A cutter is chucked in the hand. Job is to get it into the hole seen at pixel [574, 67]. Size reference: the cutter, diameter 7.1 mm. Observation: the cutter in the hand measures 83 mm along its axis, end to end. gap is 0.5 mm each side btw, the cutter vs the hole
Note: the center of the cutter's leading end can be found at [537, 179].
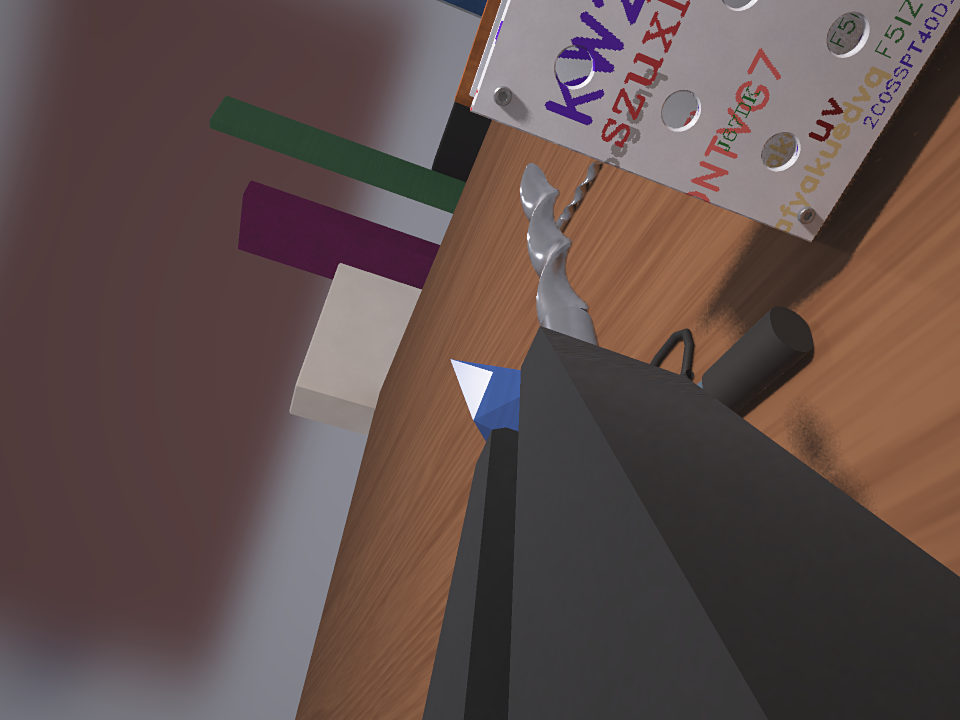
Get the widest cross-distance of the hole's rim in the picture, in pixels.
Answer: 41 px
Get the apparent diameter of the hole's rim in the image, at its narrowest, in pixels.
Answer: 37 px
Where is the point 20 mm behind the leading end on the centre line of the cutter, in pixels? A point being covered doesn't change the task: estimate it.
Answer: [547, 231]
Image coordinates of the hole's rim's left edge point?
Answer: [555, 67]
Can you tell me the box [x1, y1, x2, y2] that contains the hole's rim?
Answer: [555, 46, 593, 87]
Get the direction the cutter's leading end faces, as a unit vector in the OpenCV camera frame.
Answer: [-0.02, -0.62, 0.78]
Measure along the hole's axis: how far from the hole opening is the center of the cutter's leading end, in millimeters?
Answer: Unclear when looking along the axis: about 22 to 39 mm. A side view would help.
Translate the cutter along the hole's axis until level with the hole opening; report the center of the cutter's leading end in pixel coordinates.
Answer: [524, 141]
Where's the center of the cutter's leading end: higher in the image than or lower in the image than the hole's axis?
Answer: Lower
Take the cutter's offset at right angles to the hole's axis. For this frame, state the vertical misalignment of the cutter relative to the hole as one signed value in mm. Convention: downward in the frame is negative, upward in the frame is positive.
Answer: -15.2 mm
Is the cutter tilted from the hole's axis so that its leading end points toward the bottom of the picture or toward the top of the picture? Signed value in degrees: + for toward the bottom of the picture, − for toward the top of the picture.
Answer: -9
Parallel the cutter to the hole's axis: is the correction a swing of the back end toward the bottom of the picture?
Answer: No
